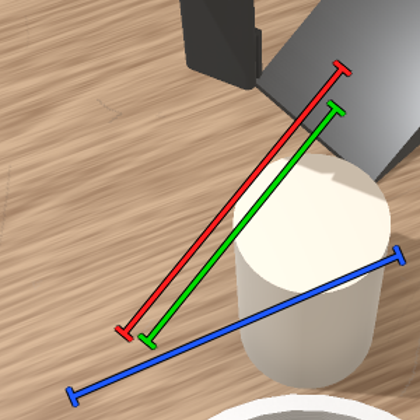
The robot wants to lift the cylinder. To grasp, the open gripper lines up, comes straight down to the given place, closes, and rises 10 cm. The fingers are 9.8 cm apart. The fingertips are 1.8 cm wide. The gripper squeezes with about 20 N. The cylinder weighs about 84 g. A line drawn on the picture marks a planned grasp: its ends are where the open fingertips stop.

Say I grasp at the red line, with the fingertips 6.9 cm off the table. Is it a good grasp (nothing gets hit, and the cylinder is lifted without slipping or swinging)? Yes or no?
No
